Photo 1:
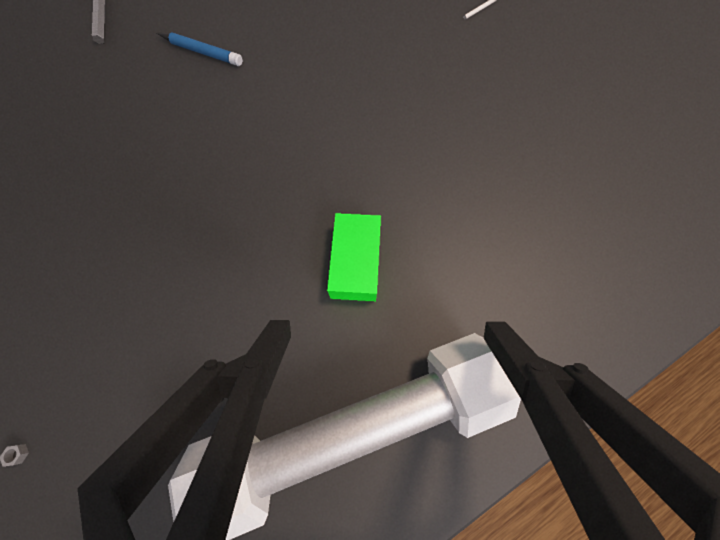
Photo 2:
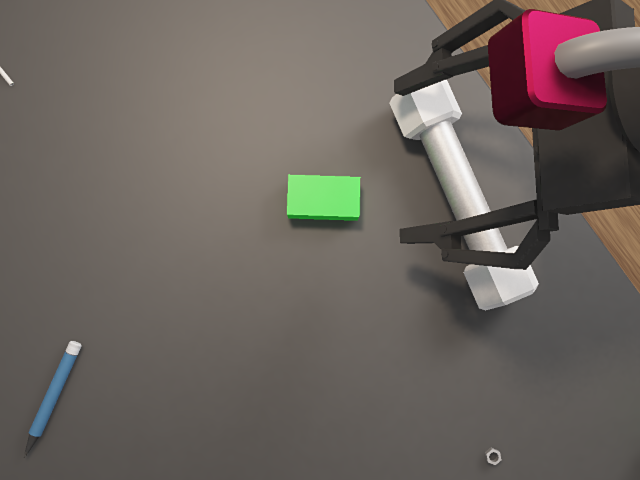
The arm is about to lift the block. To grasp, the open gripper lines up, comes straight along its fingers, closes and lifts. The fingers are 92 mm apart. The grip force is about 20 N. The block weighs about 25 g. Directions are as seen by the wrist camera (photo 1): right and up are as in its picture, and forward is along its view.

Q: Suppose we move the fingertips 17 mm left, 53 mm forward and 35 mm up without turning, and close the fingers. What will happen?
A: It's held firmly, and lifts cleanly.

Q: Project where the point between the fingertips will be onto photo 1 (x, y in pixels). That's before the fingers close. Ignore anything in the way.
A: [354, 259]

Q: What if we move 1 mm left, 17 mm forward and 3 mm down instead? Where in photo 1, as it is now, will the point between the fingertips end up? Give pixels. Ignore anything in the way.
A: [382, 330]

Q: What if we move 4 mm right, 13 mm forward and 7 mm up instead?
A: [393, 312]

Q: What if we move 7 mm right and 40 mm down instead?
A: [400, 413]
